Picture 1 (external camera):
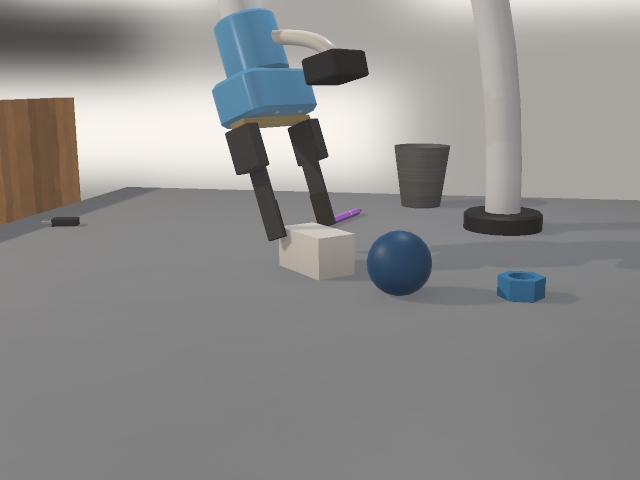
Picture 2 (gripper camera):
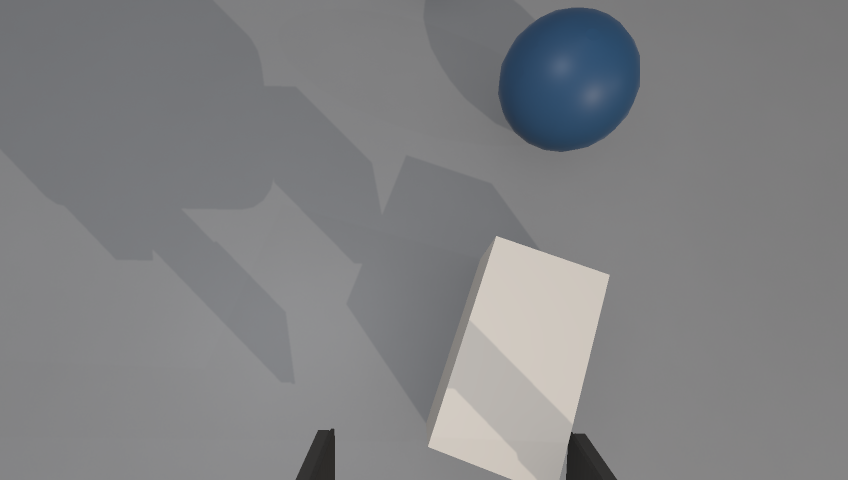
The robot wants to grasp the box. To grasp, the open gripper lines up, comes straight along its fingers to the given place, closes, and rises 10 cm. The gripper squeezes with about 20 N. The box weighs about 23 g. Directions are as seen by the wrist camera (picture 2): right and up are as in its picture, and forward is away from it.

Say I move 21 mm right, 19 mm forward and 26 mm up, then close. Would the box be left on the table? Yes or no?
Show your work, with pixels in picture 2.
Open fingertips: (405, 356) and (606, 359)
Their height above the table: 16 mm
Way in: clear.
The fingers overlap it by 26 mm from their tips.
Width at the pads: 48 mm
Once gripped, the pads press on it head-on.
Weight: about 23 g
Center of mass: (510, 355)
The pads can hold that.
Answer: No

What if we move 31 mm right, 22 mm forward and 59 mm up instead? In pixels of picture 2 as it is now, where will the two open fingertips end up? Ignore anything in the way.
(434, 261) and (631, 264)

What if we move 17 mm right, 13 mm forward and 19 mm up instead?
(393, 381) and (602, 383)

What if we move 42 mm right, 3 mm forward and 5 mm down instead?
(471, 469) and (697, 472)

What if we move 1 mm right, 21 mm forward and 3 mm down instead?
(350, 436) and (548, 438)
